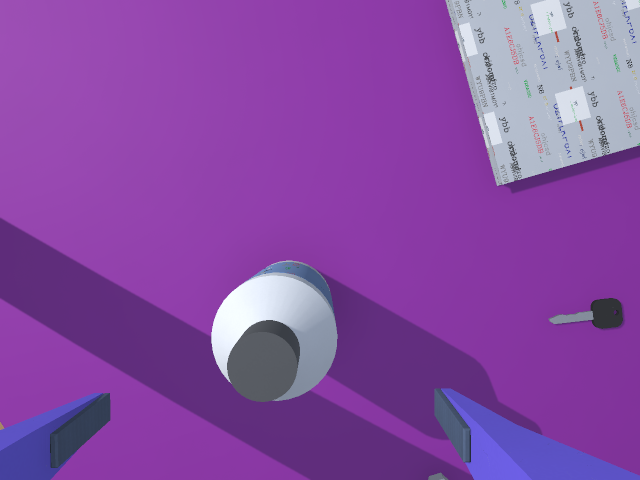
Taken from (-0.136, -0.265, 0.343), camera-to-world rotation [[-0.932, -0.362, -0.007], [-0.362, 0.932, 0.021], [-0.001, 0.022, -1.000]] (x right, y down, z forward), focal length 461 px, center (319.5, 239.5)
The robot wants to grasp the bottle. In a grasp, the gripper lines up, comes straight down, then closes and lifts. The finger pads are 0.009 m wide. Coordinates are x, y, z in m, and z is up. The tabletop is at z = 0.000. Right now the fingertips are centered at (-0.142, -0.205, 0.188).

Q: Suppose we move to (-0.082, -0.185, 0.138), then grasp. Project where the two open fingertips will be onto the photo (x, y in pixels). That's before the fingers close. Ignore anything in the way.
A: (20, 354) and (264, 350)

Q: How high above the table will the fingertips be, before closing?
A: 0.138 m

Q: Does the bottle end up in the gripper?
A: No
